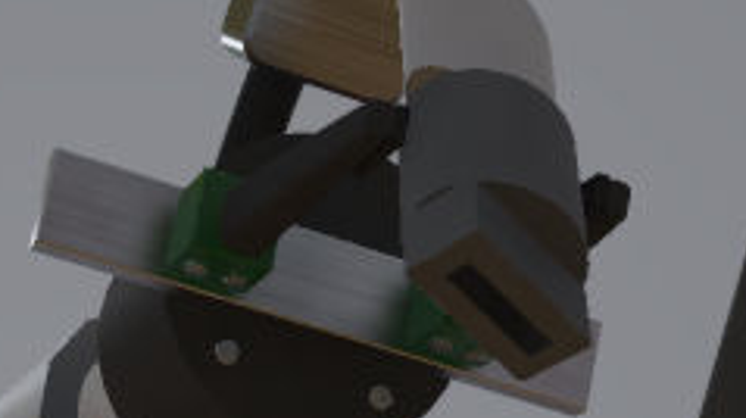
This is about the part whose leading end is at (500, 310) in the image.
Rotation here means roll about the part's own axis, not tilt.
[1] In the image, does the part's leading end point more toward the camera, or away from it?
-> toward
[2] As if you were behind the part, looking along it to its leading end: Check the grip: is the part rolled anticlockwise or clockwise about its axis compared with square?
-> anticlockwise
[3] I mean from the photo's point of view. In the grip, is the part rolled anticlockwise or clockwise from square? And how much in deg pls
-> 27° clockwise
